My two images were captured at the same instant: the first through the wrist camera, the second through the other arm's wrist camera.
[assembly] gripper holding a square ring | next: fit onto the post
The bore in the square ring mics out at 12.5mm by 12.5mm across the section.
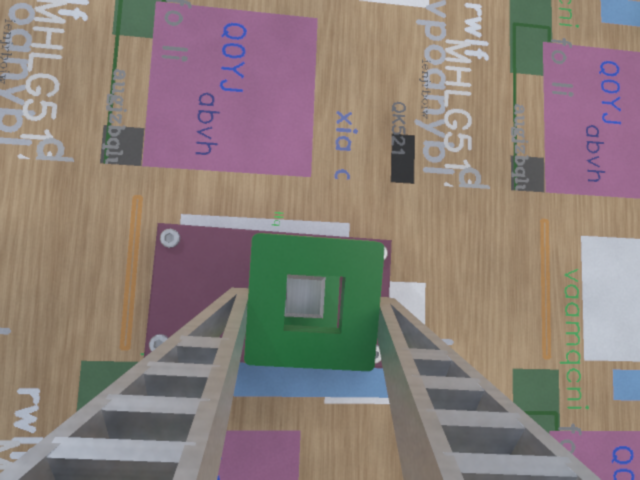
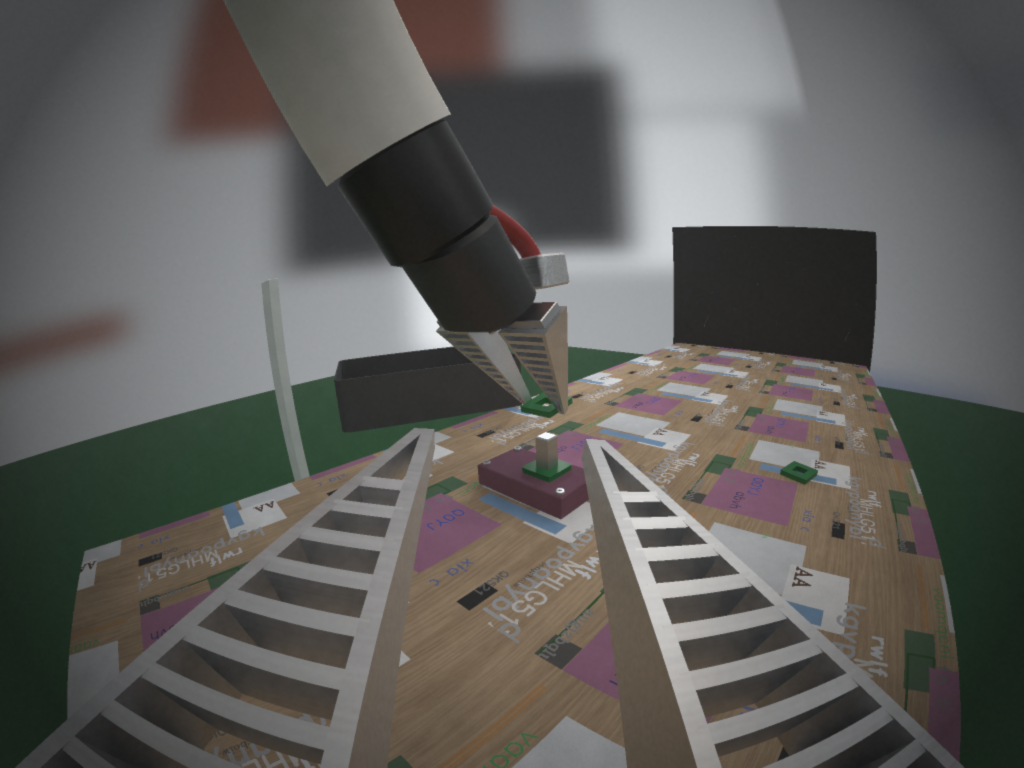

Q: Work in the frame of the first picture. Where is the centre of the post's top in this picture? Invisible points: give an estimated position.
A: (304, 296)

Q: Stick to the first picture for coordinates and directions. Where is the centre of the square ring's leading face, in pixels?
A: (313, 299)

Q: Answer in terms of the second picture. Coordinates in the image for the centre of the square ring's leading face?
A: (547, 407)

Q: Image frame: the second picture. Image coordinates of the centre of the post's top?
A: (546, 435)

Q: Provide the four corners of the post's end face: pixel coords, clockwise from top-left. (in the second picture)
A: (537, 436), (545, 432), (555, 435), (547, 439)

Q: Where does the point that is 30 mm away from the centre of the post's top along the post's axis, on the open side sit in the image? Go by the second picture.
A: (545, 397)

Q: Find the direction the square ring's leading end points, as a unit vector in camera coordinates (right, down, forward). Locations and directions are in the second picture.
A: [0.17, 0.93, 0.33]

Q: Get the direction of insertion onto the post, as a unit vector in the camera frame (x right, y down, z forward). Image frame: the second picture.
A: [0.05, 0.97, 0.25]

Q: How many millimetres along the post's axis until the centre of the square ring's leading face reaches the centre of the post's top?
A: 22 mm

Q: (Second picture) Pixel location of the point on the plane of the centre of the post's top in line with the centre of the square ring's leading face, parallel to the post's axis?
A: (547, 435)

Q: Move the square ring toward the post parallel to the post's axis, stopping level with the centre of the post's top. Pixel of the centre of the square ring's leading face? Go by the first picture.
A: (306, 294)

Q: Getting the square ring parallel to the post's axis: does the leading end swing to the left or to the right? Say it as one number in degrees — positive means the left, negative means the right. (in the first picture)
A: 2

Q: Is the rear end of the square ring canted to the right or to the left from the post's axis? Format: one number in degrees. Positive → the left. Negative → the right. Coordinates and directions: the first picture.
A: 2

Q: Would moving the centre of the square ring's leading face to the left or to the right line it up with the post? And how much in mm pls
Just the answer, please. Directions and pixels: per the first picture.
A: 1 mm left

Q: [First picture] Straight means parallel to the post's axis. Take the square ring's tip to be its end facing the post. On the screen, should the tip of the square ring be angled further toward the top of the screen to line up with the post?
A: No

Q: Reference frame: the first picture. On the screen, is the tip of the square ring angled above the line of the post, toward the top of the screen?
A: Yes

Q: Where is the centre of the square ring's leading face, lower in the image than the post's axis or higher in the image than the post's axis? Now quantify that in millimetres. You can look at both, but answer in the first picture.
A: 0 mm
